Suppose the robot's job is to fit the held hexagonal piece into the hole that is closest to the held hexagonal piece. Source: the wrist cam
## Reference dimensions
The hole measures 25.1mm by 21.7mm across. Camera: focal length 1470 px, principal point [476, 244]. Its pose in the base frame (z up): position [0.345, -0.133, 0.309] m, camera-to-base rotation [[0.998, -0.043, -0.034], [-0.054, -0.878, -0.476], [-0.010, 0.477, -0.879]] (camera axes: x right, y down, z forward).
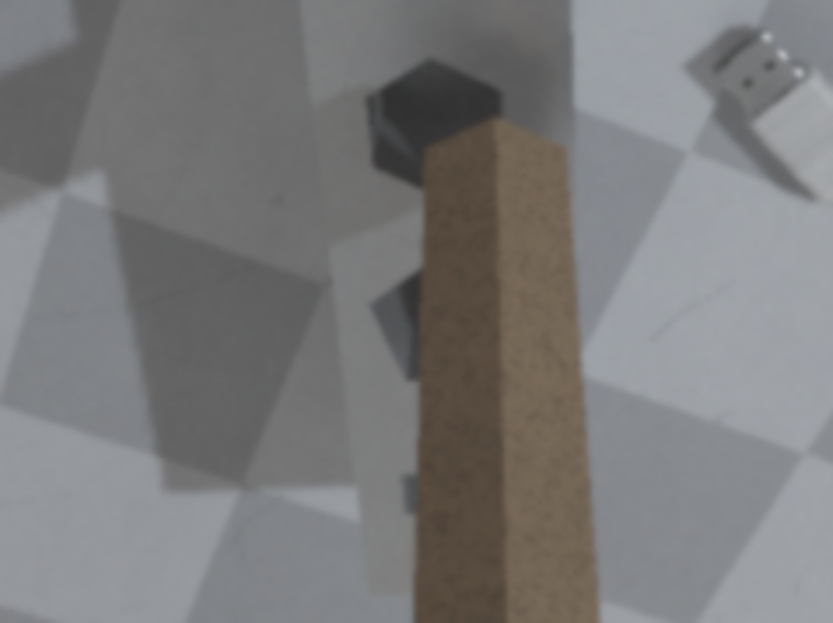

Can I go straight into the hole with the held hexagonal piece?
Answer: No. Swing the held hexagonal piece's back end 18 deg closer to the camera, pivoting on its tip. Twist it 2 deg counterclockwise, as seen from its back end. Move the held hexagonal piece 9.6 mm left. Then slide it straight in.
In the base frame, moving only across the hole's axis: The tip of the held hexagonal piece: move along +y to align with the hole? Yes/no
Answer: yes
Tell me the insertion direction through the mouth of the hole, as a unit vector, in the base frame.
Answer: [0.00, 0.00, -1.00]
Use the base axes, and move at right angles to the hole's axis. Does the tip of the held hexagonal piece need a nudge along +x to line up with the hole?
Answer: no
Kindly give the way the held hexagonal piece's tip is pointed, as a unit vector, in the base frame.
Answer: [0.00, 0.30, -0.95]
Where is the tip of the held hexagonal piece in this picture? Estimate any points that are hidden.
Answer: [495, 172]
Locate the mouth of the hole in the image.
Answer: [435, 129]
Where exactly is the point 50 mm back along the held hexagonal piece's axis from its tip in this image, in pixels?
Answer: [501, 437]
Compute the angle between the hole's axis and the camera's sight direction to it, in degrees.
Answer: 24 deg
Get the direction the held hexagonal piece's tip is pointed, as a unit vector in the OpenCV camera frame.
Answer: [-0.01, -0.72, 0.69]
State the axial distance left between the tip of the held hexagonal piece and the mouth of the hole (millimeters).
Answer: 14.9 mm
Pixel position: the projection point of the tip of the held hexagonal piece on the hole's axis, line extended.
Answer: [432, 169]
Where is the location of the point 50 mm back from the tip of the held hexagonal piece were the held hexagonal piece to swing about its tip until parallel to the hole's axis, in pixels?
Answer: [496, 348]
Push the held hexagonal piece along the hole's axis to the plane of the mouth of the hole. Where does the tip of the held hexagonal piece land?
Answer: [495, 132]
